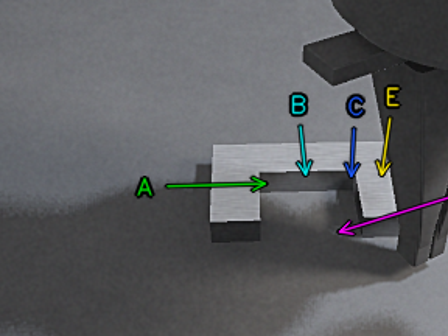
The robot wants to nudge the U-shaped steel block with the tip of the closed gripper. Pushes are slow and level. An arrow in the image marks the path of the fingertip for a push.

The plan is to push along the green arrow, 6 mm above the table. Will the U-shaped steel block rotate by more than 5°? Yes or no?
No

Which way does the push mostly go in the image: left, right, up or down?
right

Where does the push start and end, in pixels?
From (167, 186) to (265, 183)
